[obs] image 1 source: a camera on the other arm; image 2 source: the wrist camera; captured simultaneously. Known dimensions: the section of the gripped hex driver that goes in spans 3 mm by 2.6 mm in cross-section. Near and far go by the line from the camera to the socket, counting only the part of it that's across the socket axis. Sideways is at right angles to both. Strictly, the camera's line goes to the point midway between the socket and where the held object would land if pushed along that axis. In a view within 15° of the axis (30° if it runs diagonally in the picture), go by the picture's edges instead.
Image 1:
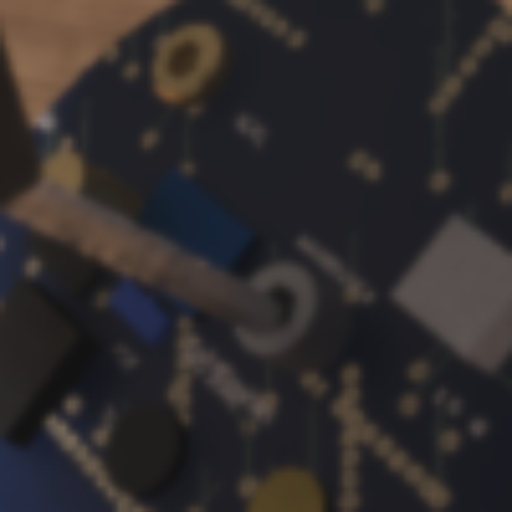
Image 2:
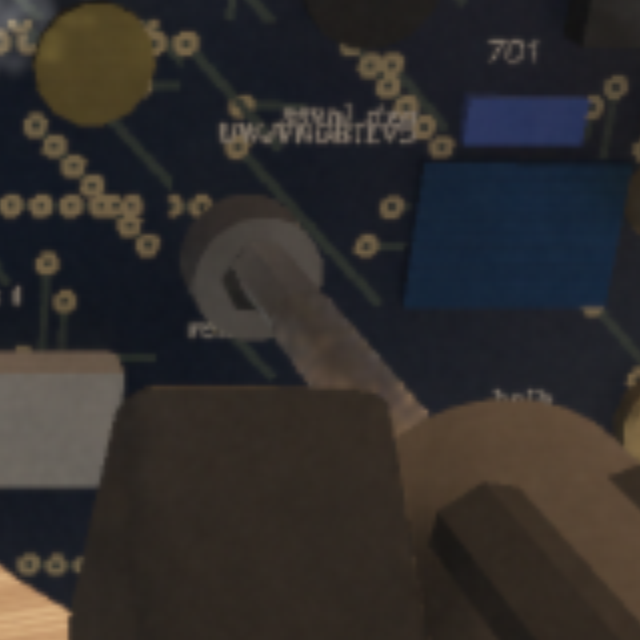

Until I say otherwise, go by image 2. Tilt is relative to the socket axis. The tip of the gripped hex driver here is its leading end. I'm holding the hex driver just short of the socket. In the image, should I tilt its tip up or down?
Up
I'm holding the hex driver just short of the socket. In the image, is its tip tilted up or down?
Down
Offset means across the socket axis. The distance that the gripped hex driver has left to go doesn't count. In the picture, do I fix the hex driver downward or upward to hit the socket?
Fix it downward in the picture.
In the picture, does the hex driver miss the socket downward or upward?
It misses upward in the picture.
